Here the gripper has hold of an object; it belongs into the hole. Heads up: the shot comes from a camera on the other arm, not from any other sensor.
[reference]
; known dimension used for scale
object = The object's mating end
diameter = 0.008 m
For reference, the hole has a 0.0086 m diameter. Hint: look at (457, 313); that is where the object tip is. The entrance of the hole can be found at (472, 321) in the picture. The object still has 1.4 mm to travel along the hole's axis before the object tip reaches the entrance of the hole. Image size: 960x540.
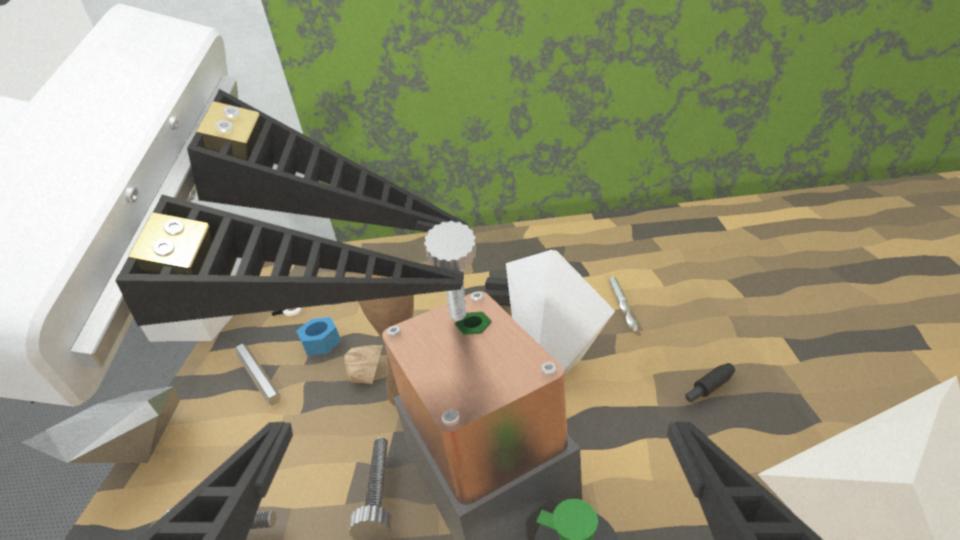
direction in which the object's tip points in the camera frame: [0.02, 0.59, 0.81]
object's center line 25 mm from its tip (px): (454, 282)
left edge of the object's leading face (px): (449, 314)
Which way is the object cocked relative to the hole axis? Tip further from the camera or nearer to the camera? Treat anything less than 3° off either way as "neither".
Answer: further
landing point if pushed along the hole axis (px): (458, 316)
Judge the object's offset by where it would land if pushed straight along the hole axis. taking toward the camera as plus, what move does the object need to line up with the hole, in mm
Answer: +6.2 mm
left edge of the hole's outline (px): (463, 323)
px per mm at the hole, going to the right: 2.2
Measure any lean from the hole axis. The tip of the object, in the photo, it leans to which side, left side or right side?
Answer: left
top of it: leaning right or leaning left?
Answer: right
